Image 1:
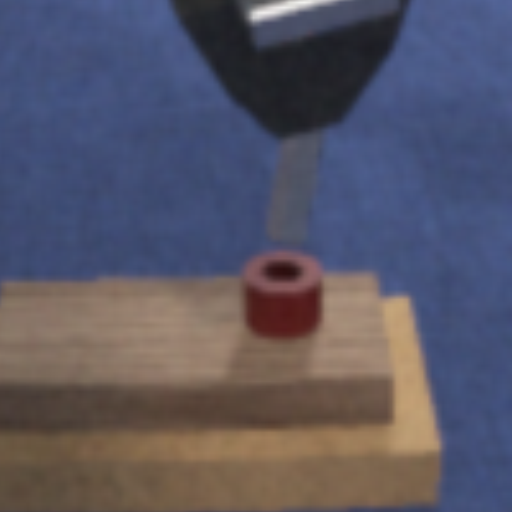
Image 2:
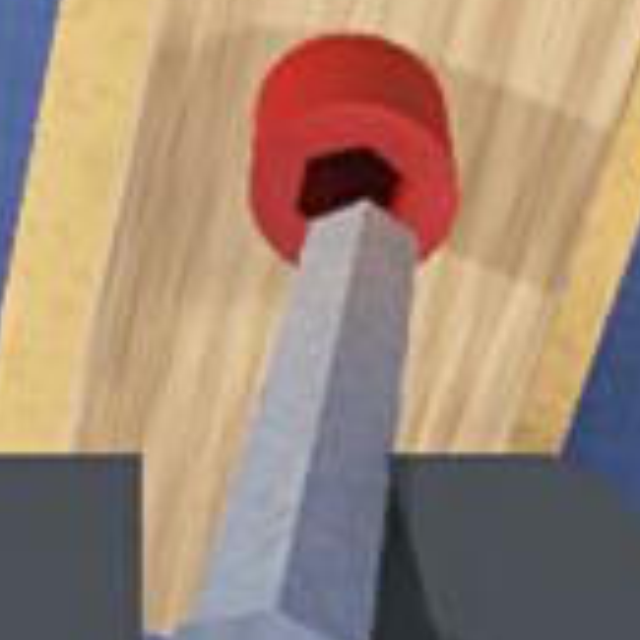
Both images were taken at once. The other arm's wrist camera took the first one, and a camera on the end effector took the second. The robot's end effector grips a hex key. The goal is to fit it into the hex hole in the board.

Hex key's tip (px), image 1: [285, 238]
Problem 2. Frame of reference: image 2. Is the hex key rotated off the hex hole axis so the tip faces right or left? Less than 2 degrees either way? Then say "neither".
Right
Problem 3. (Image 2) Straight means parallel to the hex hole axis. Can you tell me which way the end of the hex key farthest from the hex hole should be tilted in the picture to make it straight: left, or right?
Right
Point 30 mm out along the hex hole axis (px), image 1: [282, 133]
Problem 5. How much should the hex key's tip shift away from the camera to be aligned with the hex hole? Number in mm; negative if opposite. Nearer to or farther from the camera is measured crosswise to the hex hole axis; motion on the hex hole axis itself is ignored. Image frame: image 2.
0.4
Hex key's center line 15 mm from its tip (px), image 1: [298, 164]
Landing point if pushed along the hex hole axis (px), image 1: [285, 273]
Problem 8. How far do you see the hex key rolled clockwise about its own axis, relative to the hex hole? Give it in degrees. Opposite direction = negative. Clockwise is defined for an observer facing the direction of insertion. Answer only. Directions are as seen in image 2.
-10
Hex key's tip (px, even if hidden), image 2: [363, 256]
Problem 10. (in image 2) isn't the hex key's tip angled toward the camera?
no
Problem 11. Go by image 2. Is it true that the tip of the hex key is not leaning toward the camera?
Yes
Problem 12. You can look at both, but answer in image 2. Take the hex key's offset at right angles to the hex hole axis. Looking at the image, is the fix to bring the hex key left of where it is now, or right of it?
The fix is to bring it left.
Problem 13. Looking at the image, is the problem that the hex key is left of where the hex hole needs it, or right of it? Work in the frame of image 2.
It's right of it.
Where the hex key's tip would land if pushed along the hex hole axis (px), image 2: [361, 191]
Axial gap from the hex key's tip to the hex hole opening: 7.8 mm
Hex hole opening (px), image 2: [352, 195]
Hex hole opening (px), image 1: [282, 271]
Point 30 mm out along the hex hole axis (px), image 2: [361, 507]
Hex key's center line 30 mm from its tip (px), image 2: [311, 506]
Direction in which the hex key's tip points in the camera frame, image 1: [-0.15, 0.96, 0.22]
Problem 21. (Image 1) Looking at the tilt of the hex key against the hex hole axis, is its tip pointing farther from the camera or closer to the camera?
Closer
